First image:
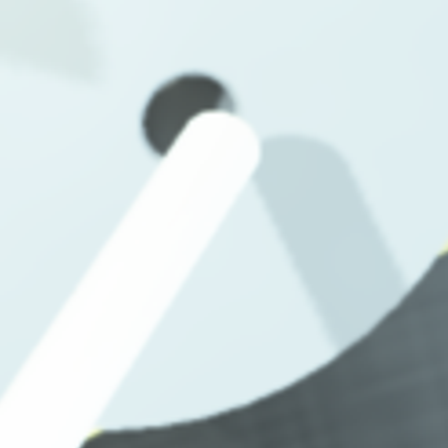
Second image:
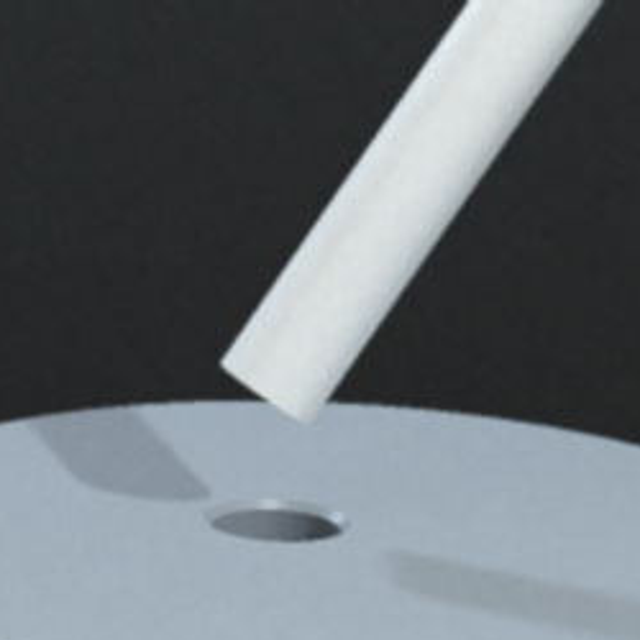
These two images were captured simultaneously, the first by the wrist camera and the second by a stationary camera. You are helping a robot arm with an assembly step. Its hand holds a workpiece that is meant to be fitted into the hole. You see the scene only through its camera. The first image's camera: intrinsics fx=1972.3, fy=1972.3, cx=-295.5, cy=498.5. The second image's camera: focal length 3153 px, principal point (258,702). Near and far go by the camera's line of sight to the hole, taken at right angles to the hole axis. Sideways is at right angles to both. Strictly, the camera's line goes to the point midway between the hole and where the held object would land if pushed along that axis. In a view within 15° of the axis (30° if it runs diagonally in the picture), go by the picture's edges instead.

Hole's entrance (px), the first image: (190,120)
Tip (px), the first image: (220,146)
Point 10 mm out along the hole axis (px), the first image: (207,150)
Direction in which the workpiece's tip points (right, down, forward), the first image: [0.50, -0.64, 0.58]
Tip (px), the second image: (265,394)
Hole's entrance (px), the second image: (277,520)
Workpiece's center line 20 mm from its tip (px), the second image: (419,170)
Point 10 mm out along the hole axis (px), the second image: (284,391)
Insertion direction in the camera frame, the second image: [-0.05, 0.94, 0.34]
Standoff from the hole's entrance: 10 mm
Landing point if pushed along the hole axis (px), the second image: (258,519)
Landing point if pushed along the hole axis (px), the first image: (203,117)
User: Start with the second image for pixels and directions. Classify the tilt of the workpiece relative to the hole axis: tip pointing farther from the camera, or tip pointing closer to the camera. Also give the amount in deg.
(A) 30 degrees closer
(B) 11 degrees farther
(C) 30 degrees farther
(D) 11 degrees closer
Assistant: D
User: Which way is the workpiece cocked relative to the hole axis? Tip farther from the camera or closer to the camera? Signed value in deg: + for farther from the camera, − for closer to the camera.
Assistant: -11
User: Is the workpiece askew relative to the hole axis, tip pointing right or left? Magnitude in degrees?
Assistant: 32 degrees left
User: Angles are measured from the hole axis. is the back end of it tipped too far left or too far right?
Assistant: right
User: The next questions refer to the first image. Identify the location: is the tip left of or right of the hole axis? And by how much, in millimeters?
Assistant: 1 mm right
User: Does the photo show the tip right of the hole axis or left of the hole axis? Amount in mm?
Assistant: 1 mm right
